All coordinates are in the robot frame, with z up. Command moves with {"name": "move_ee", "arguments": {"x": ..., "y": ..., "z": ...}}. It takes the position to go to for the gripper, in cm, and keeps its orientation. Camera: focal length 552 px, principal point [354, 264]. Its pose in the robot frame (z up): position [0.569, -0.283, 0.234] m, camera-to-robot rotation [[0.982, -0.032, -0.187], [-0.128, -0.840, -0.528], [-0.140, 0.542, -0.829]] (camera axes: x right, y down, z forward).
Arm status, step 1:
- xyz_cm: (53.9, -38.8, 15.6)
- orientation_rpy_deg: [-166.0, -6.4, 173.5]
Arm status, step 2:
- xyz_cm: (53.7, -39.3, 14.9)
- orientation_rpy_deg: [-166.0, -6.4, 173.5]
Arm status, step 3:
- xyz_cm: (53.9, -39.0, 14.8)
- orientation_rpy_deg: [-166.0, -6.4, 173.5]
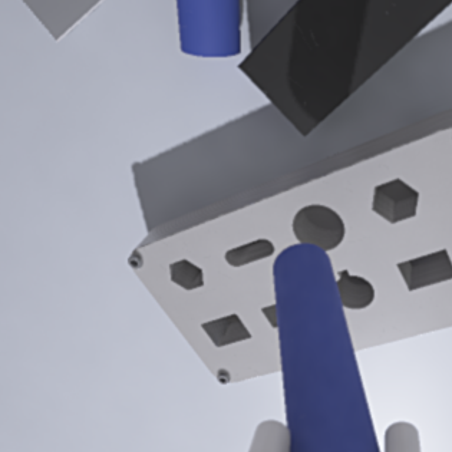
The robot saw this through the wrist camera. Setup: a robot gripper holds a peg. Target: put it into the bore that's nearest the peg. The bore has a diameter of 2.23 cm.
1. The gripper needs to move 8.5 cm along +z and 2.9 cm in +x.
{"name": "move_ee", "arguments": {"x": 56.8, "y": -39.0, "z": 23.3}}
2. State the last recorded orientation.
[-166.0, -6.4, 173.5]
